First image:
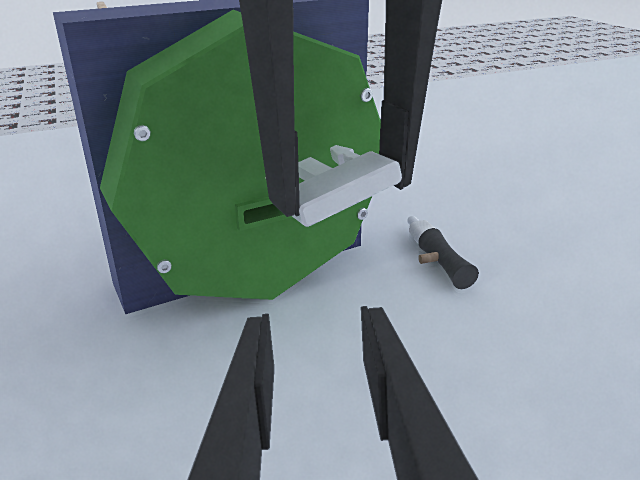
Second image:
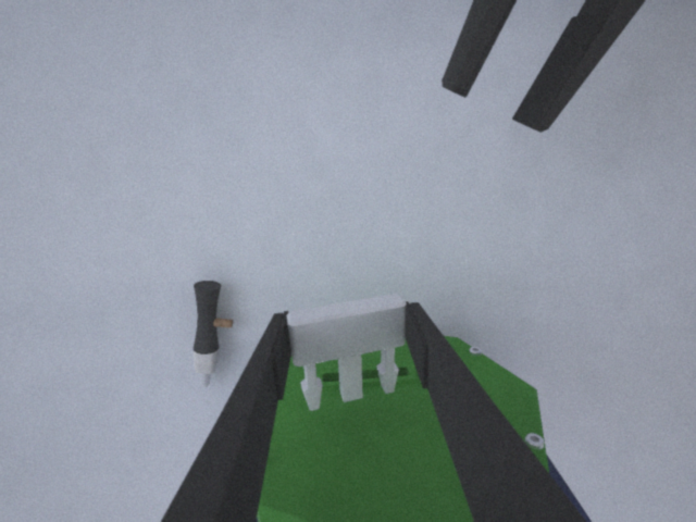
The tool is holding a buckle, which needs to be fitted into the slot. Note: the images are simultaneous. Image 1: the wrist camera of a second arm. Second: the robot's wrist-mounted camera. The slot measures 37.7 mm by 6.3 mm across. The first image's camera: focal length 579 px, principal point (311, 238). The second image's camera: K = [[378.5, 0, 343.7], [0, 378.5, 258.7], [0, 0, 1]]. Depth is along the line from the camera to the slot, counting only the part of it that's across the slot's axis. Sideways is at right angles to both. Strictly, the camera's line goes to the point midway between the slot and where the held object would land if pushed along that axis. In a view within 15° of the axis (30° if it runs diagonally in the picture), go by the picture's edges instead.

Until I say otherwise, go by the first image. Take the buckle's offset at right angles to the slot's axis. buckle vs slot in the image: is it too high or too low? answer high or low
high
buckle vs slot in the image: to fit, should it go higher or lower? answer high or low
low
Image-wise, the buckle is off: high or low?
High
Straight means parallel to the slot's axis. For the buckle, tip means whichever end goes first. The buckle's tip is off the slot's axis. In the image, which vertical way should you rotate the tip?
Up
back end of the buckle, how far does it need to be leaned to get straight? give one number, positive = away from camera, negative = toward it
+6°
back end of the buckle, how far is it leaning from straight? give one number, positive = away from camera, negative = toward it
-6°
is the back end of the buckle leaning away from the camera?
no
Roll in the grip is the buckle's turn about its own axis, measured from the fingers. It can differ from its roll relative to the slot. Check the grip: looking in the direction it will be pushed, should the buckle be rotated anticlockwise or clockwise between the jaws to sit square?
It should be rotated clockwise between the jaws.
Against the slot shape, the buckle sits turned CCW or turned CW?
CCW
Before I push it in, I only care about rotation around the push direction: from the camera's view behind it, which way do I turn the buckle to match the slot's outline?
Clockwise
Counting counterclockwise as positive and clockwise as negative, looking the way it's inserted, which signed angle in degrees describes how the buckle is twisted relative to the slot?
12°
